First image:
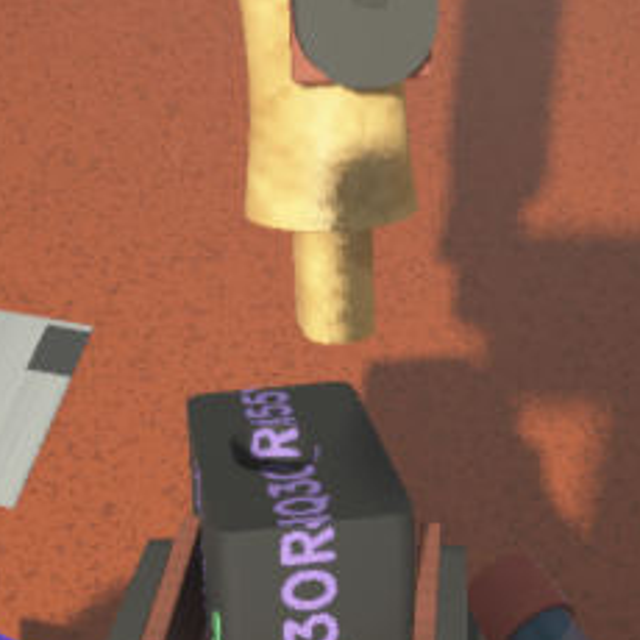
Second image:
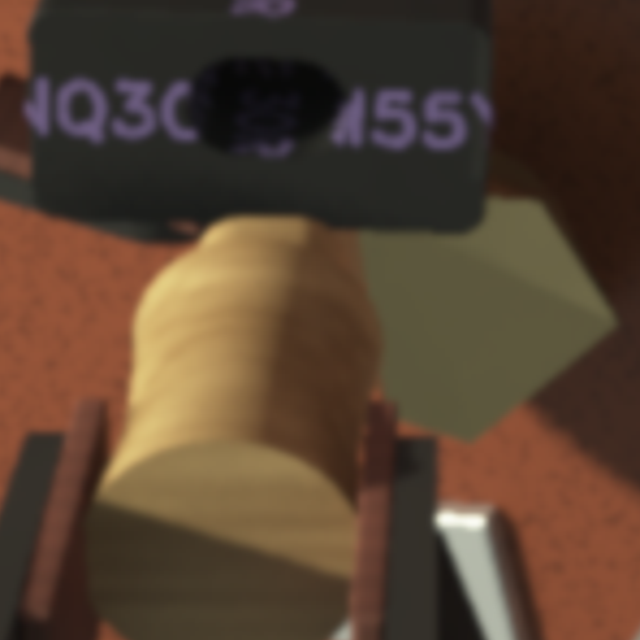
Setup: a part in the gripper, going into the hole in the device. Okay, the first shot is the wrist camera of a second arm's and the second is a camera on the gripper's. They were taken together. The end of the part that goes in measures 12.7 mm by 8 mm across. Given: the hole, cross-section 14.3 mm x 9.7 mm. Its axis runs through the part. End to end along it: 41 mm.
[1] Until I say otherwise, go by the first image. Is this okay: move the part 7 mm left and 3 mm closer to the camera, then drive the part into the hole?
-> Yes. It's already straight, so go ahead.
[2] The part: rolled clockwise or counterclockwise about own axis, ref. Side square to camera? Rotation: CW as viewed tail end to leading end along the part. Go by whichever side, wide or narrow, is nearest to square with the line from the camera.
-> Counterclockwise
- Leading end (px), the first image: [335, 326]
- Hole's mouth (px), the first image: [274, 447]
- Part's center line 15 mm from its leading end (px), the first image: [331, 196]
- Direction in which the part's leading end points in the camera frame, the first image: [0.01, 0.97, 0.25]
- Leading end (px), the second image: [273, 258]
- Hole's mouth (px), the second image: [266, 107]
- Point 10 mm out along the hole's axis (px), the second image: [256, 160]
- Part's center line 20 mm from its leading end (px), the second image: [251, 389]
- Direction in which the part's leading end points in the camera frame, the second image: [0.01, -0.35, 0.94]
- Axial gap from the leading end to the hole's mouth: 13 mm
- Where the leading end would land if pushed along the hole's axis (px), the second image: [284, 185]
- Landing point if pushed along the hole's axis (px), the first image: [339, 434]
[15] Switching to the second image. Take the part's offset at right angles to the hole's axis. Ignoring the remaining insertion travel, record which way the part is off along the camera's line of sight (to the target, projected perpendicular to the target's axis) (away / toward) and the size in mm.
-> Away, 7 mm
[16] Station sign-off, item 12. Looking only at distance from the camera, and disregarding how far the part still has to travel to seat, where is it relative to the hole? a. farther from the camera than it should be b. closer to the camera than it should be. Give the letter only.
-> a
